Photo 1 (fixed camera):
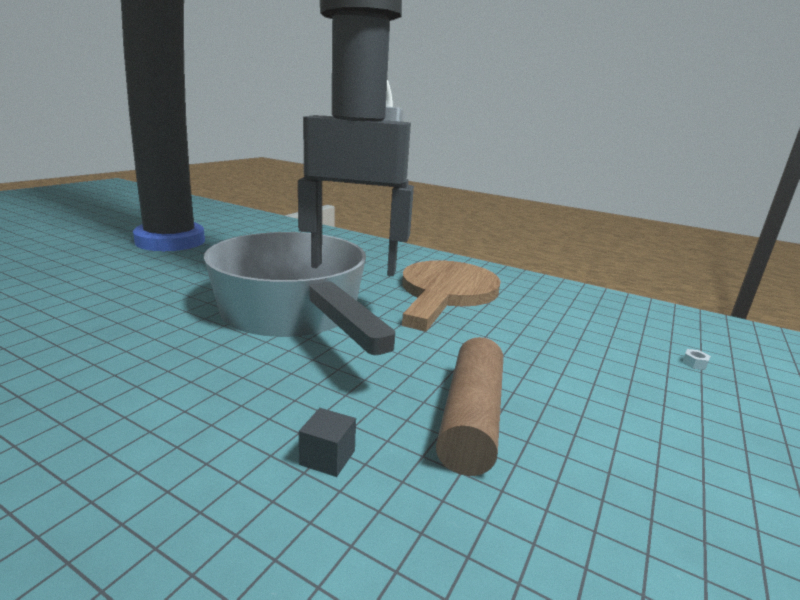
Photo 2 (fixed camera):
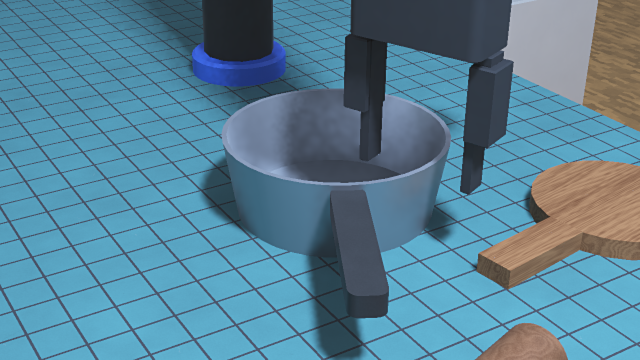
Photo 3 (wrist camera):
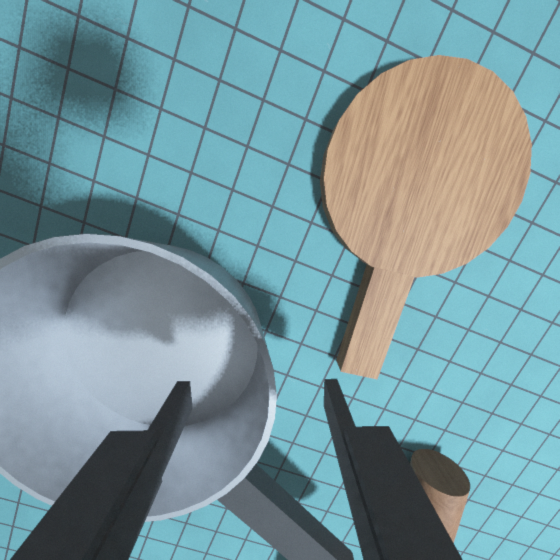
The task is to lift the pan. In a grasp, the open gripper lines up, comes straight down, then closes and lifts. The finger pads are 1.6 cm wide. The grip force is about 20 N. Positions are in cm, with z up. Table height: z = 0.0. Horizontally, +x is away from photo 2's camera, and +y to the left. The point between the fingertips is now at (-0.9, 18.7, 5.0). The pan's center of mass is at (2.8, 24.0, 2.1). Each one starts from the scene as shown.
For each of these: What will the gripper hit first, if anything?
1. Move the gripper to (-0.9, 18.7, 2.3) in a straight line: Nothing
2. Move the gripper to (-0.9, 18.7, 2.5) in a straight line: Nothing
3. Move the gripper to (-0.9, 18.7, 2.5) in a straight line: Nothing
